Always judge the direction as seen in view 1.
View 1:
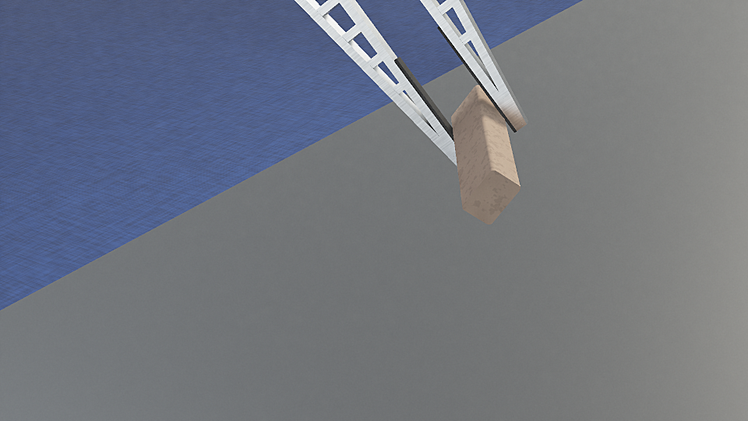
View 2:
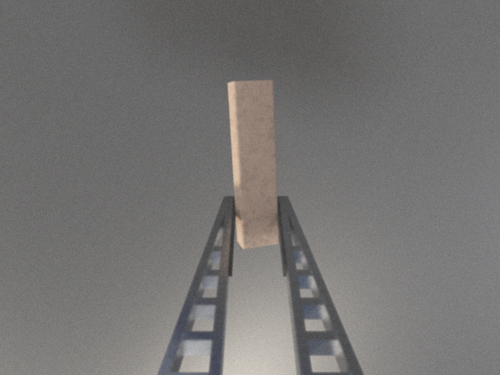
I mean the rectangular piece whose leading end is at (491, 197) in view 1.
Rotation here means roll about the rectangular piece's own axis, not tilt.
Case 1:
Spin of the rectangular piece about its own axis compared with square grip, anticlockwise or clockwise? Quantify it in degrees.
16 deg anticlockwise
